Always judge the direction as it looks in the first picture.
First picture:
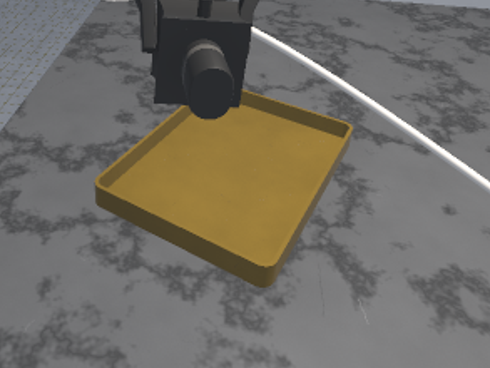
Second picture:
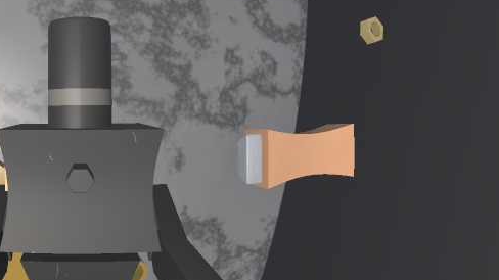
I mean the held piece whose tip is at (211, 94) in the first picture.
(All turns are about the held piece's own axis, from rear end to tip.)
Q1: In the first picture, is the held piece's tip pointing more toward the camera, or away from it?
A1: toward
